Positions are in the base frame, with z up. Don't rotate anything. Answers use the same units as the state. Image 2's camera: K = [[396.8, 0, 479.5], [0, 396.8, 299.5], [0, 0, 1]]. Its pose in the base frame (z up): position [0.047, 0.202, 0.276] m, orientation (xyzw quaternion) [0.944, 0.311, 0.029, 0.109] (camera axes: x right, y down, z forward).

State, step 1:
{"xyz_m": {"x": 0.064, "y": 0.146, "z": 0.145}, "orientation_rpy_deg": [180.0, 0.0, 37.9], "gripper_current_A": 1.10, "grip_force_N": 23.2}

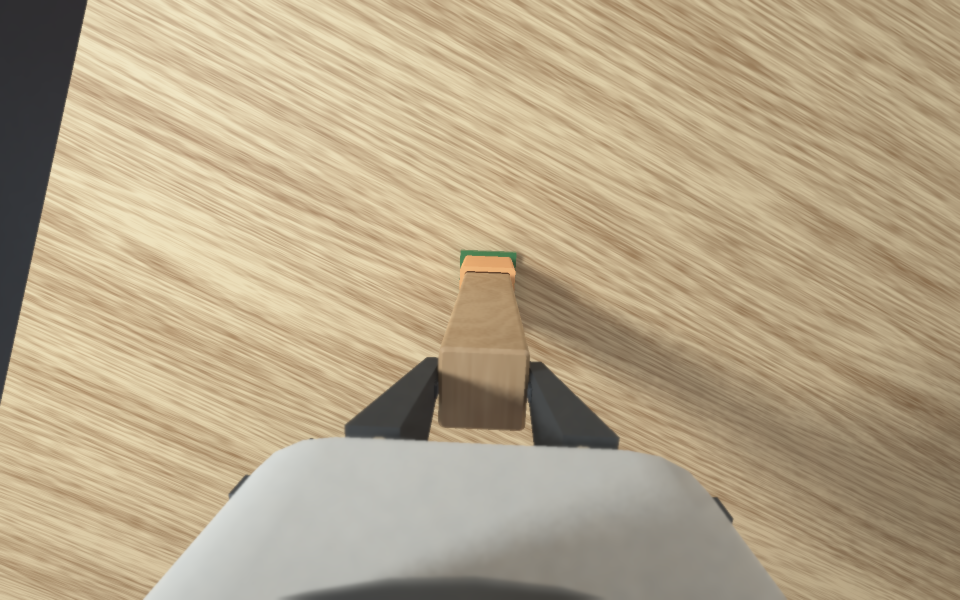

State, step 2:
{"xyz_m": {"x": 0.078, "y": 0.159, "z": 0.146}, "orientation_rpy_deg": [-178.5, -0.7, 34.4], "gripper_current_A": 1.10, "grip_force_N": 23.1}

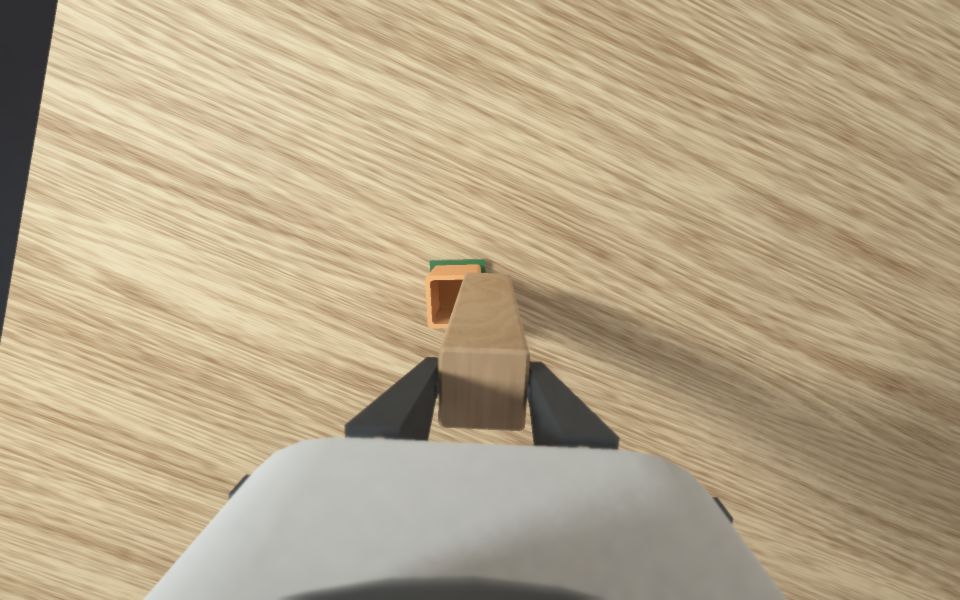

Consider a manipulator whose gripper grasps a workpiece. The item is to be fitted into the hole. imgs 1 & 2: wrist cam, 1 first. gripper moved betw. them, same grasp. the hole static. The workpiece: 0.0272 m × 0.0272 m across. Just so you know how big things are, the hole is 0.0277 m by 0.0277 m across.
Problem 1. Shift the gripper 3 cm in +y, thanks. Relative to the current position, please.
{"x": 0.000, "y": 0.030, "z": 0.000}

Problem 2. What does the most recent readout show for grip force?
23.1 N
